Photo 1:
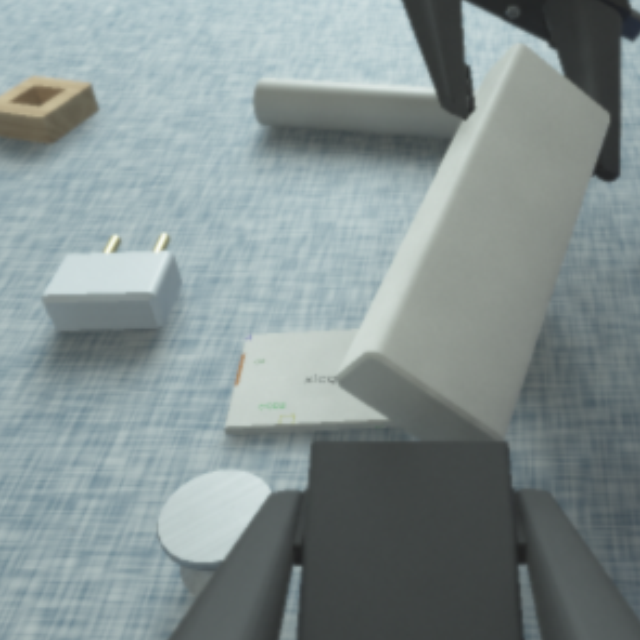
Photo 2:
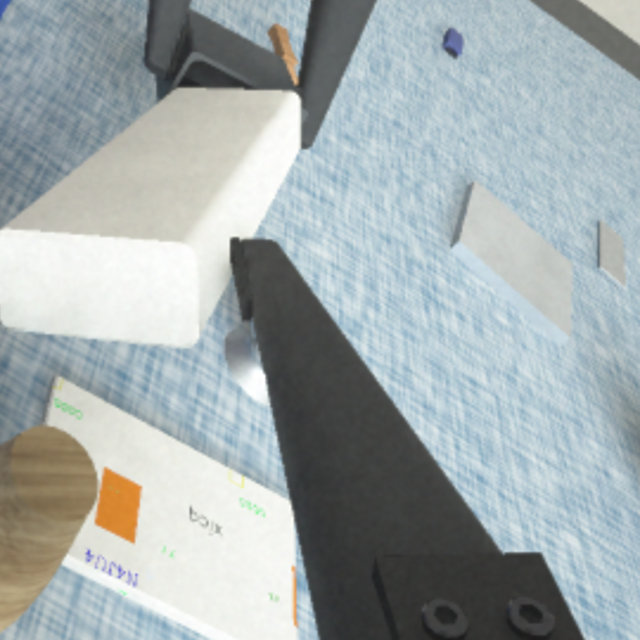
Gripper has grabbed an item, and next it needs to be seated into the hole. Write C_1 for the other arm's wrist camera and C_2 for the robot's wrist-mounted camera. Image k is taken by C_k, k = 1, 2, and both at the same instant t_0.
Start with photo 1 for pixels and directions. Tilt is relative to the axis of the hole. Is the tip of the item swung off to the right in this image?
No.

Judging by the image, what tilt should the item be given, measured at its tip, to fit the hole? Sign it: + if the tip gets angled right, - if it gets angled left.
19°

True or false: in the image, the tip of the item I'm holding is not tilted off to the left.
False

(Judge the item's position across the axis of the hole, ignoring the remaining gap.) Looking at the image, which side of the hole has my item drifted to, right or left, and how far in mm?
Right, 1.6 mm

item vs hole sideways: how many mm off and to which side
1.6 mm, right

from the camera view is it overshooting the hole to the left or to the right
to the right

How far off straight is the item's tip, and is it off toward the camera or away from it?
2°, toward the camera

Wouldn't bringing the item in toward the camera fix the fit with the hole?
No

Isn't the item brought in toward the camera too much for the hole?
Yes

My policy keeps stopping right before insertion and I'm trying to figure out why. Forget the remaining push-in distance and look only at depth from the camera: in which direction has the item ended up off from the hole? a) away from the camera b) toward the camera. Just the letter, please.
b
